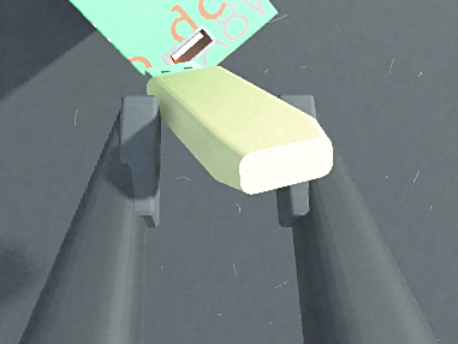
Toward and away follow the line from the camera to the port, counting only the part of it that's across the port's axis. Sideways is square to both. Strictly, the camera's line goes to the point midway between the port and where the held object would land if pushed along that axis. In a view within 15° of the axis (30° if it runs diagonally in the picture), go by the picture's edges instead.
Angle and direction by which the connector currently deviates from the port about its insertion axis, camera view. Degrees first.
37° clockwise

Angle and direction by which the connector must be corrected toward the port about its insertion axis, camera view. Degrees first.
37° counterclockwise

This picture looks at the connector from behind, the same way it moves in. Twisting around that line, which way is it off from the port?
Clockwise.

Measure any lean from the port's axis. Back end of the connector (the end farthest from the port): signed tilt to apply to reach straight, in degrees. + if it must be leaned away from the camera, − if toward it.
6°

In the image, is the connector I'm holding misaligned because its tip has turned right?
No

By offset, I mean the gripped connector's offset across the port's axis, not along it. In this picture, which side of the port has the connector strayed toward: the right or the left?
It has strayed toward the left.

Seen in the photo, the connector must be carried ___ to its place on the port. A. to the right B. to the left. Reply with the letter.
A

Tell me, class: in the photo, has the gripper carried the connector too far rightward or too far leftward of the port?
It has carried it too far leftward.

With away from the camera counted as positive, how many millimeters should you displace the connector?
4.1 mm

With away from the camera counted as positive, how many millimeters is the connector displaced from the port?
-4.1 mm

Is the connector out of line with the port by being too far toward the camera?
Yes
